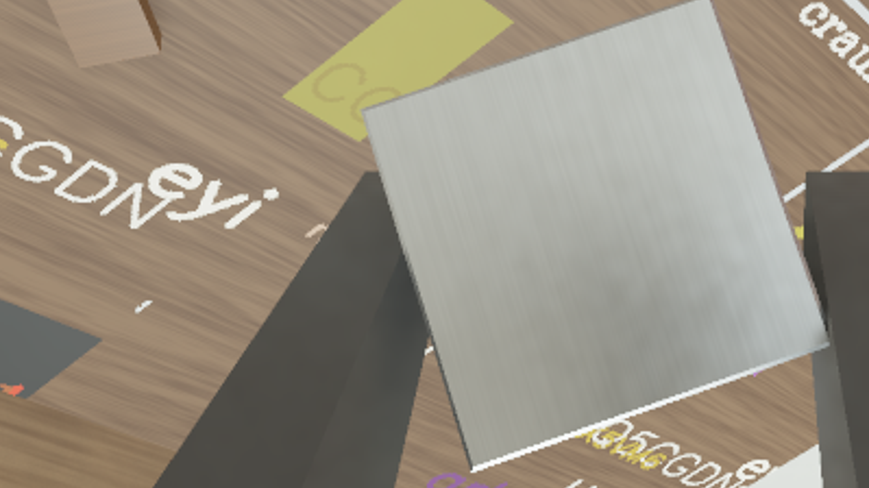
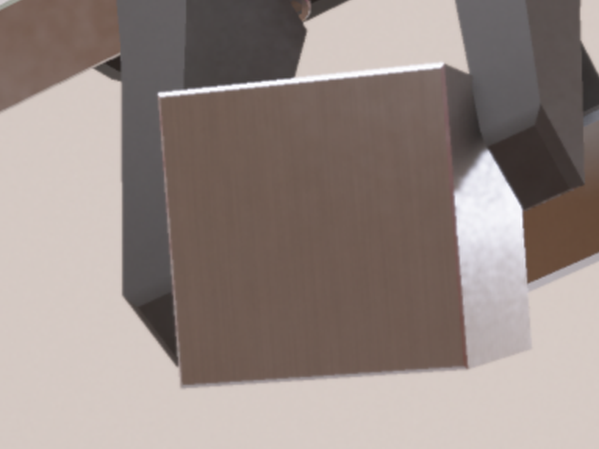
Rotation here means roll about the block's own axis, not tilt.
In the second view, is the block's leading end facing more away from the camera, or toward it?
toward
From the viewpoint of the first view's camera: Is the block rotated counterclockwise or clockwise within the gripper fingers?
counterclockwise
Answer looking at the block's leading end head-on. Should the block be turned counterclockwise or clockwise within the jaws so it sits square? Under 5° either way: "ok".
counterclockwise
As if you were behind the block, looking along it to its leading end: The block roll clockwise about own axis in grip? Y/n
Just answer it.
no
